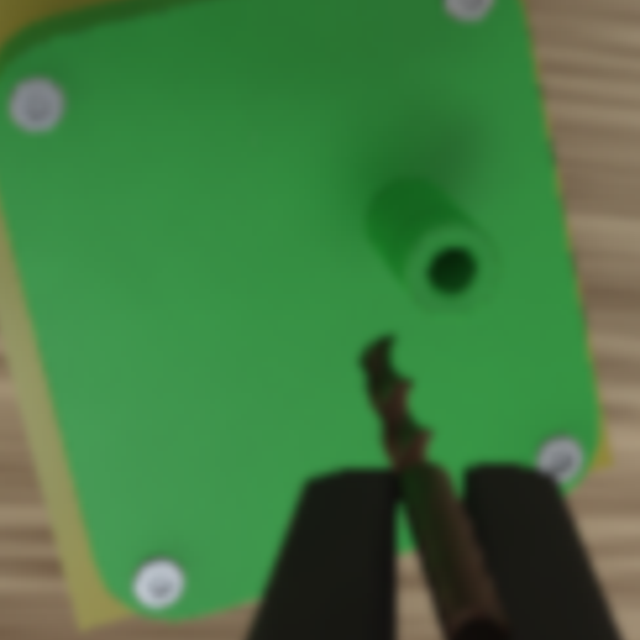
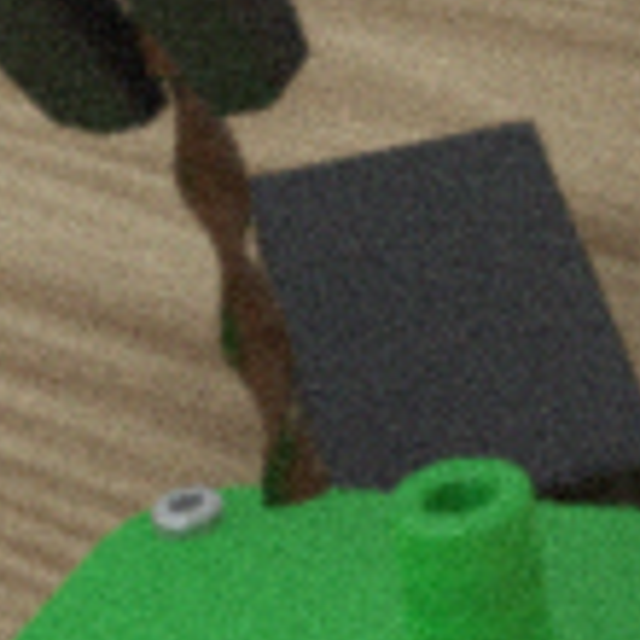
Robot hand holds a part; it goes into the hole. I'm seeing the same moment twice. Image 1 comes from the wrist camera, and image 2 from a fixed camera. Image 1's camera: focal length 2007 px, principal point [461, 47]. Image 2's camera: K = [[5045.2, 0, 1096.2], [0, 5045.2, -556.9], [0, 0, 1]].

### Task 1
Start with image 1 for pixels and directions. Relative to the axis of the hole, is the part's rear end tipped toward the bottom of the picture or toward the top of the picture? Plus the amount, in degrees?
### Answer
0 degrees

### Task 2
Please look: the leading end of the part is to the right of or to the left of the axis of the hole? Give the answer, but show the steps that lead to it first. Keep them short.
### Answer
Leading end at [377, 350], hole at [454, 272]
Gap along the axis ≈ 1.6 mm
Pushed straight in, it lands at [373, 344]
Its miss has a component of 81.4 px to the left
Scale that way ≈ 10.92 px/mm
Offset = 81.4 / 10.92 = 7.5 mm
Answer: left

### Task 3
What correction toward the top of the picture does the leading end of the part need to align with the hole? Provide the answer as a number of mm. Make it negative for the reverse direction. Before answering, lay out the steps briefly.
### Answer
Leading end at [377, 350], hole at [454, 272]
Gap along the axis ≈ 1.6 mm
Pushed straight in, it lands at [373, 344]
Its miss has a component of 64.7 px toward the bottom of the picture
Scale that way ≈ 10.7 px/mm
Offset = 64.7 / 10.7 = 6.0 mm
Answer: 6.0

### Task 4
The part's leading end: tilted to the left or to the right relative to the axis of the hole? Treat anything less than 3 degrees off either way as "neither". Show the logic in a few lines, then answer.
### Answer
Leading end at [377, 350]
50 mm back along its center line: [471, 621]
If it were straight, that would be at [551, 607]
The difference has a component of 79.1 px to the left
At about 14.98 px/mm, that's 79.1 / 14.98 = 5.3 mm
Its rear end leans asin(5.3 / 50) = 6° that way, so its leading end points to the right
Answer: right

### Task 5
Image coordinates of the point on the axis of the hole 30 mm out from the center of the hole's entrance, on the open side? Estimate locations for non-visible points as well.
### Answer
[558, 390]

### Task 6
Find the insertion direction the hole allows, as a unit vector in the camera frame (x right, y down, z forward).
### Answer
[-0.27, -0.19, 0.95]

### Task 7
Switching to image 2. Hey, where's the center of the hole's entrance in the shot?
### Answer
[458, 492]

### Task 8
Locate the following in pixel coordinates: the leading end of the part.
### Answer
[297, 498]

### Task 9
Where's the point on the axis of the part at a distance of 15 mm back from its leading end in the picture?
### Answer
[238, 277]

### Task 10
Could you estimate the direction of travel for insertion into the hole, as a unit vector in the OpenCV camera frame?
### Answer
[0.10, 0.94, 0.31]

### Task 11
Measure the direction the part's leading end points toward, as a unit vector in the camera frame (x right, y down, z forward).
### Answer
[0.20, 0.94, 0.27]

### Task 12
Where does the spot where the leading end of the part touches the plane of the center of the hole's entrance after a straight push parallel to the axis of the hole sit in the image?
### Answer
[301, 521]

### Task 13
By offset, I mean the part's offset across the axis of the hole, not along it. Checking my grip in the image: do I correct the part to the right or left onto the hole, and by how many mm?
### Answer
Right, 9.6 mm

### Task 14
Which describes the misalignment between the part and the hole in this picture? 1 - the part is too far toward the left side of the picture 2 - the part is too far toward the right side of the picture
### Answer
1
